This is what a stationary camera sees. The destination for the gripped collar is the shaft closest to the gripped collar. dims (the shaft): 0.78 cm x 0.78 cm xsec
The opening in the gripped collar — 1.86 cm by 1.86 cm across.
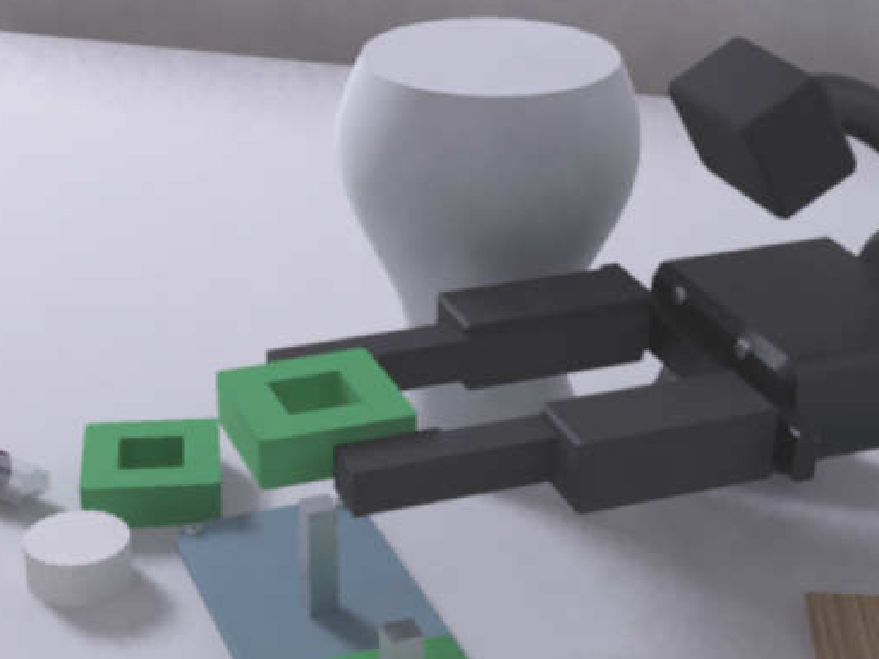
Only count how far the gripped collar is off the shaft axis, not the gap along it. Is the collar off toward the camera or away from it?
toward

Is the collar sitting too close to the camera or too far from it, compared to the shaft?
Too close

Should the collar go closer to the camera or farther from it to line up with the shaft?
Farther
